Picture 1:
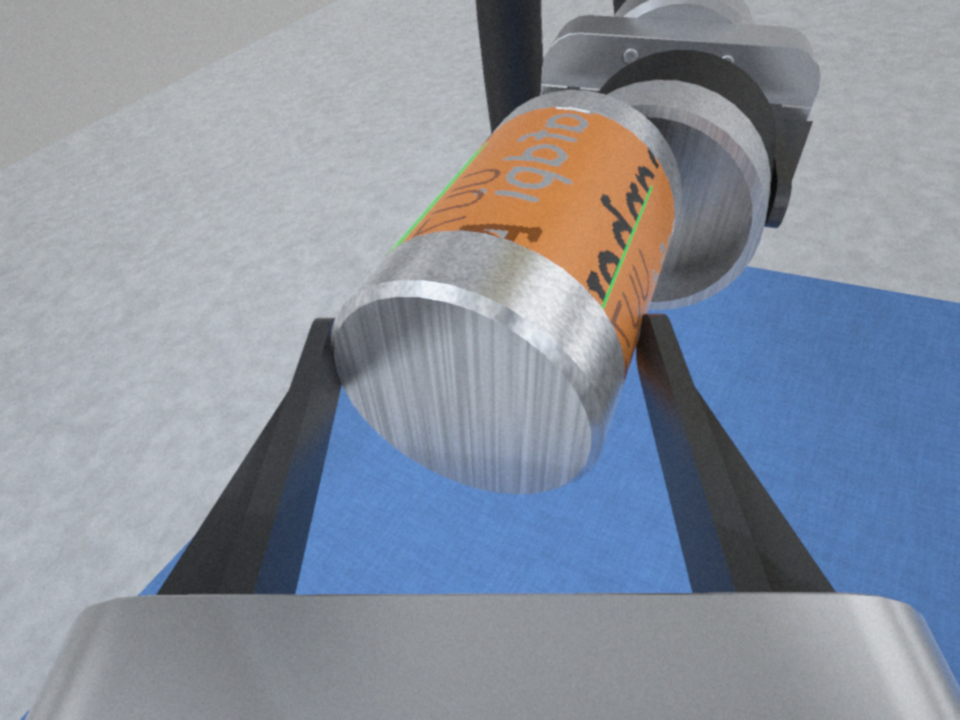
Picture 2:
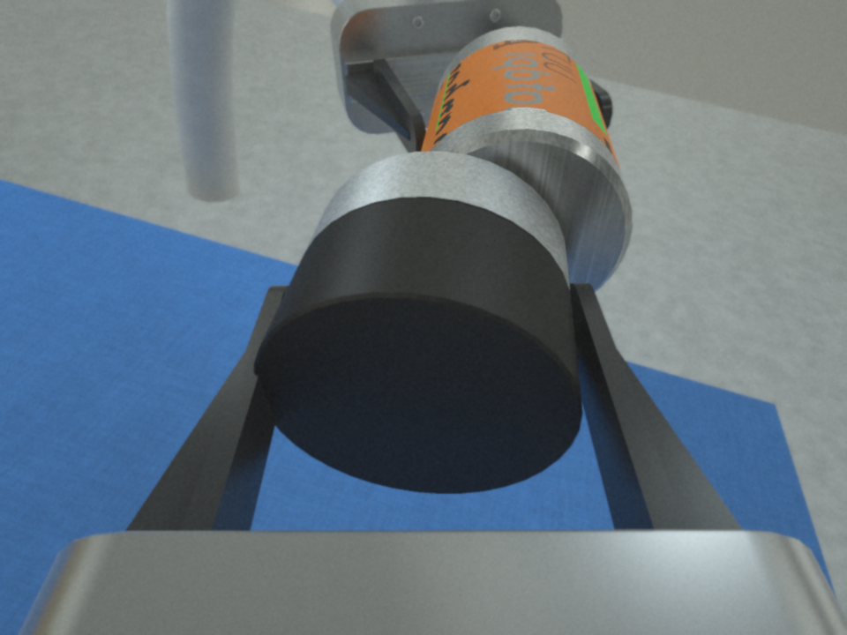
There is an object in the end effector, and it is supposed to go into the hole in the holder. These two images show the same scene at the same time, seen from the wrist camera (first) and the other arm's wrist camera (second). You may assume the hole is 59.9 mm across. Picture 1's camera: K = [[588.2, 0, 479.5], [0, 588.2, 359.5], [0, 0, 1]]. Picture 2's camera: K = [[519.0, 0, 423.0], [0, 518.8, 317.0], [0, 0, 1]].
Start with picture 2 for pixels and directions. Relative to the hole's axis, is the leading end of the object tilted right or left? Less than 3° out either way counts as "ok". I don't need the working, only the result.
ok

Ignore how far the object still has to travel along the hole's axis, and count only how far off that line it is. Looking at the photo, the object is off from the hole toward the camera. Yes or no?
Yes

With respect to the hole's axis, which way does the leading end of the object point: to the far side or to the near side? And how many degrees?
2° to the near side

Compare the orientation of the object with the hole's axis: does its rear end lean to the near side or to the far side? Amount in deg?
2° to the far side

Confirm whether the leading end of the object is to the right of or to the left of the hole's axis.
right

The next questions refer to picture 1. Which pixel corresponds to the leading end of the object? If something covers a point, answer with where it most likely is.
[578, 190]

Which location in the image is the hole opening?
[641, 219]

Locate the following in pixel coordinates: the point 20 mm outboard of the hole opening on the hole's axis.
[625, 255]

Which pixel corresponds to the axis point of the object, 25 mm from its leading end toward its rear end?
[552, 235]

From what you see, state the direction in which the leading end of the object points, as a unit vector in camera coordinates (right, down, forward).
[0.38, -0.67, 0.64]

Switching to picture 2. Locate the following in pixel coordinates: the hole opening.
[439, 266]

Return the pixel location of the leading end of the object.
[513, 242]

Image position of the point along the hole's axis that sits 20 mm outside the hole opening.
[446, 224]

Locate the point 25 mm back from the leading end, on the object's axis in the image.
[513, 194]

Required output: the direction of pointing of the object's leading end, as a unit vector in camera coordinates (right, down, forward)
[-0.12, 0.68, -0.73]

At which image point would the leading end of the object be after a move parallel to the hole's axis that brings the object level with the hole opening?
[513, 250]

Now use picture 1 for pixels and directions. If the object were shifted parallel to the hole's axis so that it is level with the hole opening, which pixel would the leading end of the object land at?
[581, 185]
